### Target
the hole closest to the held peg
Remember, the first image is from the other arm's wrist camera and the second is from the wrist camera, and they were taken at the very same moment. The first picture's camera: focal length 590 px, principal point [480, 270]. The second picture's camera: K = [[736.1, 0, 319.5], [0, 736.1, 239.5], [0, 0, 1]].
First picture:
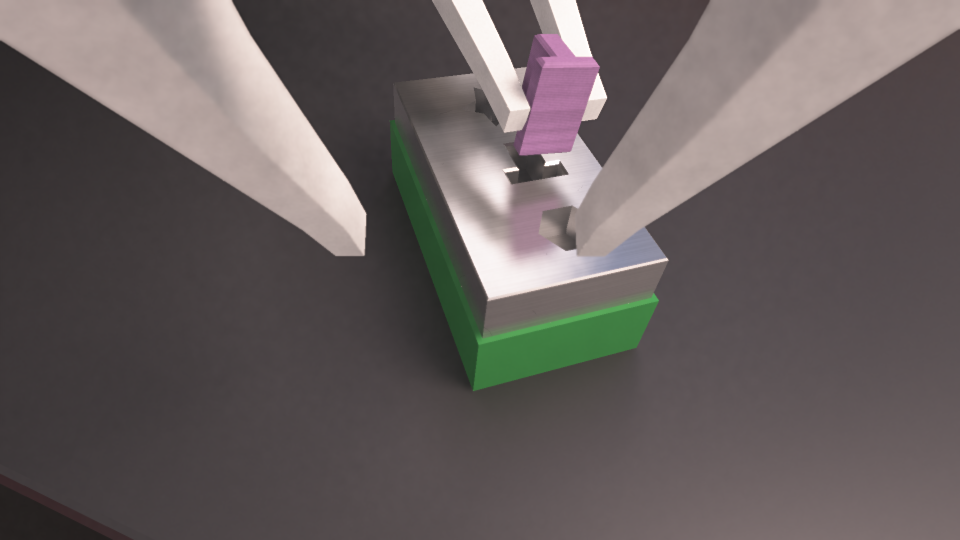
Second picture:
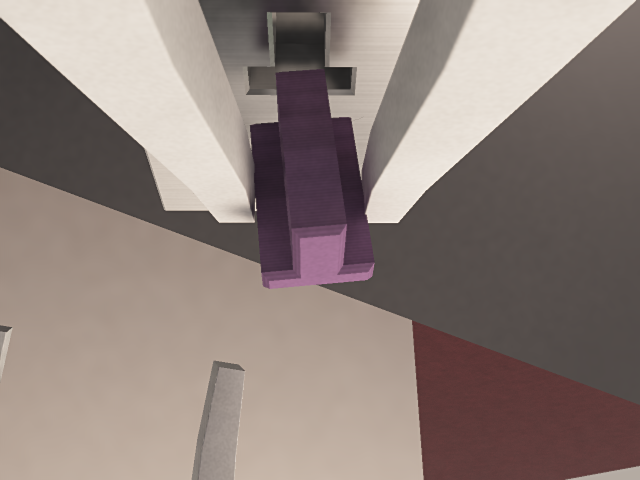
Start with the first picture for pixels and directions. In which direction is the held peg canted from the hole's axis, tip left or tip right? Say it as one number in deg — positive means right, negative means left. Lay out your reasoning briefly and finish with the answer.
Tip at [533, 139]
30 mm back along its center line: [555, 60]
If it were straight, that would be at [547, 60]
The difference has a component of 8.8 px right
At about 3.16 px/mm, that's 8.8 / 3.16 = 2.8 mm
Its rear end leans asin(2.8 / 30) = 5° that way, so its tip points left
=> -5

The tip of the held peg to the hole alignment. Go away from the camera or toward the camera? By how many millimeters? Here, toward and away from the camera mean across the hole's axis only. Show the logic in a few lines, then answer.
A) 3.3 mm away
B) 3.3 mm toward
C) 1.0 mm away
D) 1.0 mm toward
The first picture: tip at [533, 139], hole at [528, 159]
The second picture: tip at [299, 101], hole at [299, 56]
Let g be the gap along the axis, d the offset away from the first picture's camera, and s the offset to the right in the first picture
s ≈ 0.7 mm
In the first picture it looks 7.5 mm out along the axis: 0.79 g + 0.61 d = 7.5
In the second picture it looks 8.3 mm out along the axis: 0.73 g - 0.61 d + 0.31 s = 8.3
Solving: g = 10.3 mm, d = -1.0 mm
=> C

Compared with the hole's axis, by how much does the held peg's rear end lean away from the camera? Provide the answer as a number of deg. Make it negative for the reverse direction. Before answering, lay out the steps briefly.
If it were straight, the held peg would be seen about 54° from end-on
It's seen about 57° from end-on
Its rear end leans 57 - 54 = 3° away from the camera, so its tip points toward the camera
=> +3
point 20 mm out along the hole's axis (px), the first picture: [536, 113]
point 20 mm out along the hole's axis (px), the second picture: [298, 138]
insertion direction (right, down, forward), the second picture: [-0.01, -0.87, 0.49]
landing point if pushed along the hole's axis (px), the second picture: [300, 61]
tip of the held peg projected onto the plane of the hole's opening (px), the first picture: [530, 162]
